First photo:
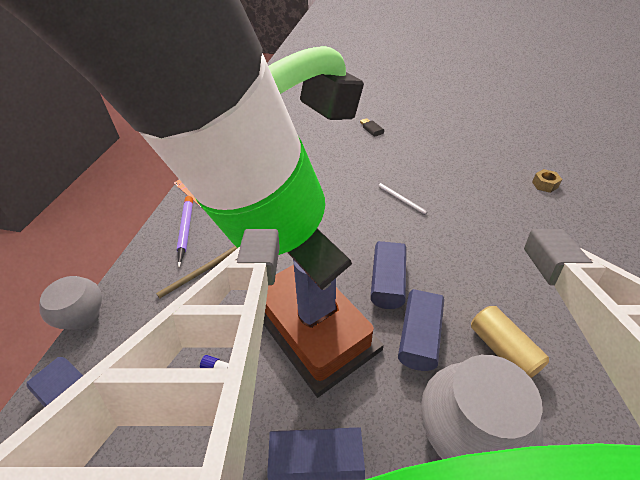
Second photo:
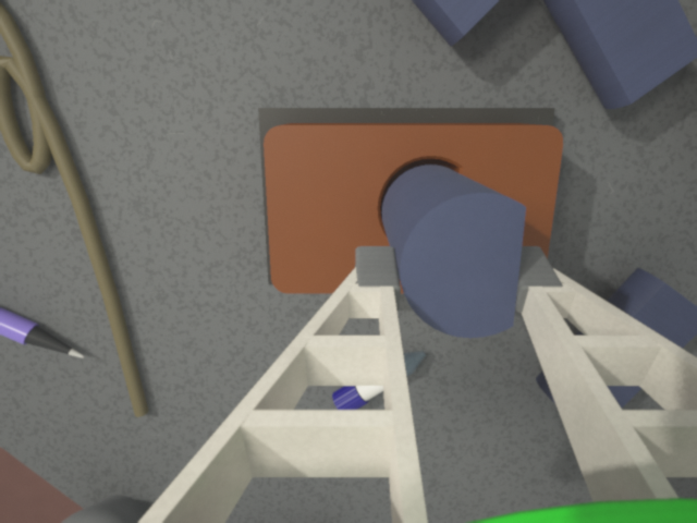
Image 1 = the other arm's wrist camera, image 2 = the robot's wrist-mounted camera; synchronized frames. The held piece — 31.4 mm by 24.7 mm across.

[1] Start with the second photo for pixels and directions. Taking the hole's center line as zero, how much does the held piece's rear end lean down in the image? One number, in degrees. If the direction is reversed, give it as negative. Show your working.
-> Tip at (428,212)
50 mm back along its center line: (462,252)
If it were straight, that would be at (463,257)
The difference has a component of 5.3 px up in the image
At about 4.1 px/mm, that's 5.3 / 4.1 = 1.3 mm
Its rear end leans asin(1.3 / 50) = 1° that way, so its tip points down in the image
=> -1
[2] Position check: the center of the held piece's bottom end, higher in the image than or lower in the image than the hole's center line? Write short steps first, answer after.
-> Tip at (428,212), hole at (428,208)
Gap along the axis ≈ 1.9 mm
Pushed straight in, it lands at (427,211)
Its miss has a component of 3.1 px down in the image
Scale that way ≈ 2.9 px/mm
Offset = 3.1 / 2.9 = 1.1 mm
=> Lower
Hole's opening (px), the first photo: (318,310)
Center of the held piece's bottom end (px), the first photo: (316,309)
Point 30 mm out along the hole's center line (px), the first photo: (316,288)
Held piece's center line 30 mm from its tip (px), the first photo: (315,286)
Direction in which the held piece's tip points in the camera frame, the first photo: [0.02, 0.71, 0.70]
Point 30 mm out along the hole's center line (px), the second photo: (446,229)
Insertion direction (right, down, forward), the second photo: [0.00, -0.31, 0.95]
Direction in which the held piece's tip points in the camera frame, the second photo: [0.01, -0.28, 0.96]
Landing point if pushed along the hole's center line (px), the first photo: (316,310)
